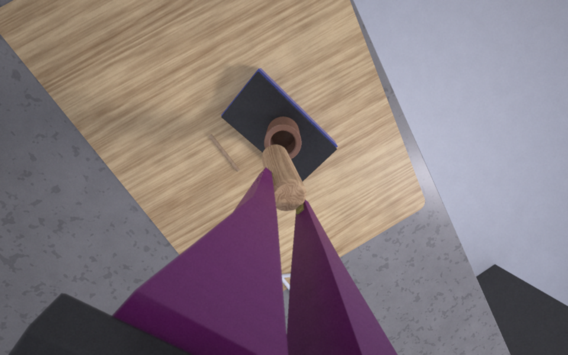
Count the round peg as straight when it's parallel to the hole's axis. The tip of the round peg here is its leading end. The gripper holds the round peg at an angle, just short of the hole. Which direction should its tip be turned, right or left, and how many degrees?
Right, 10 degrees
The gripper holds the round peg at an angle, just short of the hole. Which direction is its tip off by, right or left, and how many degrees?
Left, 10 degrees
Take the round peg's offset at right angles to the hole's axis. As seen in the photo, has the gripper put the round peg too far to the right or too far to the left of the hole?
It has put it too far to the left.
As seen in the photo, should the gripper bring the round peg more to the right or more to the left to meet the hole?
It should bring it more to the right.
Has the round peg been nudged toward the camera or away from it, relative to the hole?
Away from it
